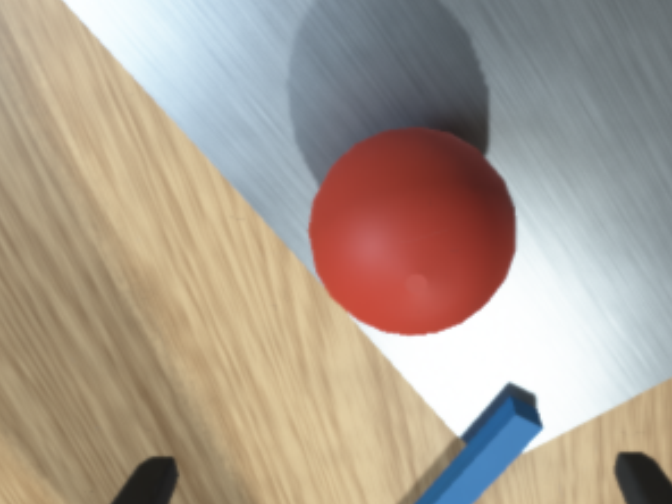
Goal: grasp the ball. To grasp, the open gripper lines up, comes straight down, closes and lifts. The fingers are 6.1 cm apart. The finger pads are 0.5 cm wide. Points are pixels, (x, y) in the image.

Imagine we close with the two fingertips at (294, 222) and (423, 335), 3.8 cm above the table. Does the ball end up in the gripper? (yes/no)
no
